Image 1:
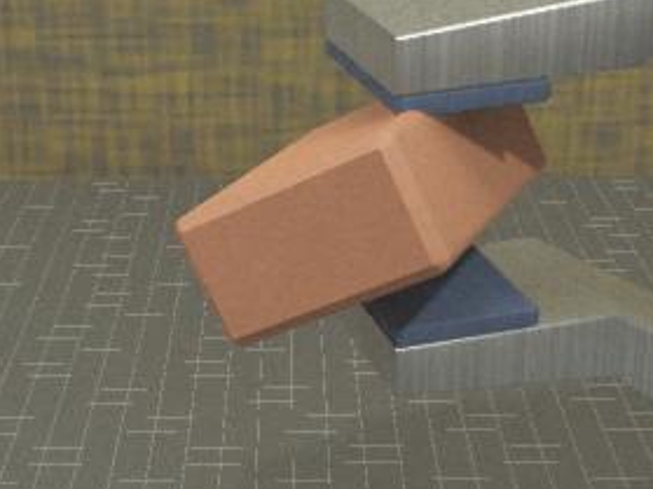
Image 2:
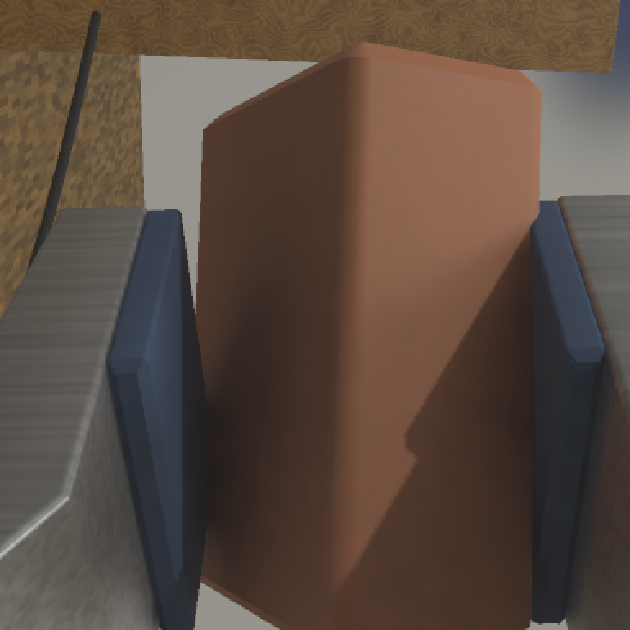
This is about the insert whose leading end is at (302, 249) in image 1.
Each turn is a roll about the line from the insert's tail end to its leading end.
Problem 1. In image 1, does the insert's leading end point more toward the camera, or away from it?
toward
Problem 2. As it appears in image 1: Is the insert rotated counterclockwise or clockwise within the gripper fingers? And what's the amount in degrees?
counterclockwise, 28°
